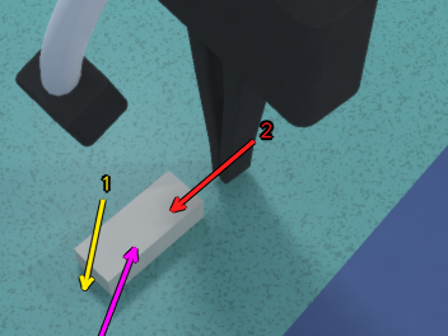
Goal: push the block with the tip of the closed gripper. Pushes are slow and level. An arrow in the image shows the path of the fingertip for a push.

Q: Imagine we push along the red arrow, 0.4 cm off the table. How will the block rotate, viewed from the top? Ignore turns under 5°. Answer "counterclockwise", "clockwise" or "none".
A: none
